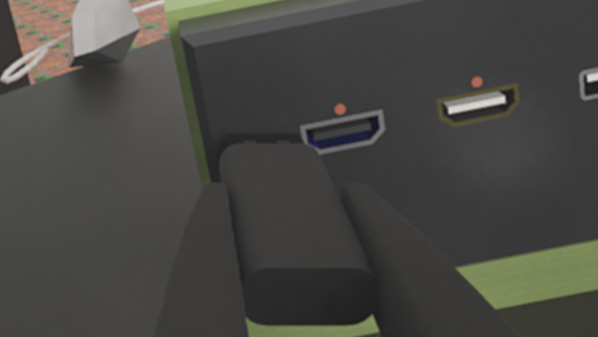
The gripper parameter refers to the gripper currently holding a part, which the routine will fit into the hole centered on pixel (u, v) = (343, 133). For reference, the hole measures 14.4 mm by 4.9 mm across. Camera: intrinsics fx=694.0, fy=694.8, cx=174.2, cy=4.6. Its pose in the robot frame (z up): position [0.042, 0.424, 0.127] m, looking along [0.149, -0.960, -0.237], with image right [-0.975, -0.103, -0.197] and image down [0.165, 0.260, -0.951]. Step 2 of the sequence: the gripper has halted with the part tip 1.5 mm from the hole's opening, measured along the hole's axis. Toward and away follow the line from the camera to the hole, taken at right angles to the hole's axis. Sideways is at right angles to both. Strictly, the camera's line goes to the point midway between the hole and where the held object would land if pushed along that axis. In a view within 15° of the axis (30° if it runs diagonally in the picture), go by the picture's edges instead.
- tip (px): (263, 143)
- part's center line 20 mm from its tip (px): (278, 194)
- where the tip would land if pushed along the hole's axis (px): (262, 140)
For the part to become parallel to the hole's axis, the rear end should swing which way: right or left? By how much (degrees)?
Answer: right, 1°
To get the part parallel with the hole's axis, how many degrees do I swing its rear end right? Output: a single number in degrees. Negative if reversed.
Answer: 1
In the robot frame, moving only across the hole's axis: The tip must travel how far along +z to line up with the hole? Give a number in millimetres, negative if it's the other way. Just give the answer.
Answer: -2.0
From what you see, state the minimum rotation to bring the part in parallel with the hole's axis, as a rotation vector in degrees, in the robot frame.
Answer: [-1, 0, 2]
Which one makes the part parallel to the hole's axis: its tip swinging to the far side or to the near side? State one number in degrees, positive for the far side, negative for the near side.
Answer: -1
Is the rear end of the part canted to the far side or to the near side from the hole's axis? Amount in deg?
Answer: near side, 1°
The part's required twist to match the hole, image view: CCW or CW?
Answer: CCW
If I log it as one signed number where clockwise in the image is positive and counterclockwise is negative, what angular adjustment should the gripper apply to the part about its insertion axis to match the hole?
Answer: -11°
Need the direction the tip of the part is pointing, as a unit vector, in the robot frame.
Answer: [0.11, -0.99, -0.01]
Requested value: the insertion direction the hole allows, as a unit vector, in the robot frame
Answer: [0.14, -0.99, 0.00]
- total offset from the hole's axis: 16.0 mm
